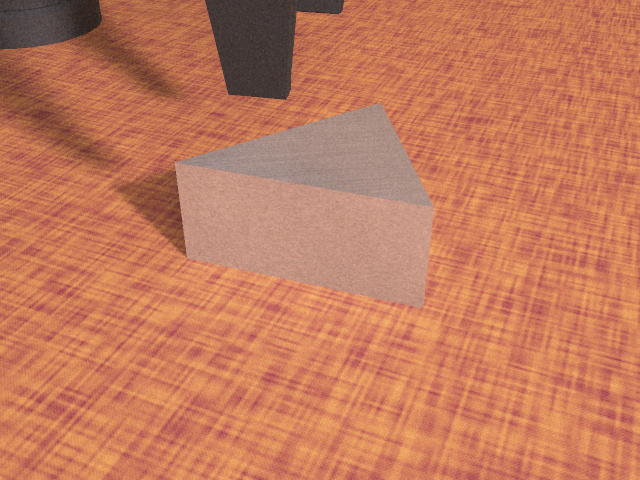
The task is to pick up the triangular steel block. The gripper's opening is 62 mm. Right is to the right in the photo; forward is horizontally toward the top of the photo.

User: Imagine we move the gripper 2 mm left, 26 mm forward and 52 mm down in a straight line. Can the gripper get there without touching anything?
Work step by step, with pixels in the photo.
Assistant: Path of the gripper's tip: (293, 46) to (294, 164)
Height above the table: 72 mm to 20 mm
After 40 mm, a finger hits the triangular steel block at (290, 182).
Answer: No
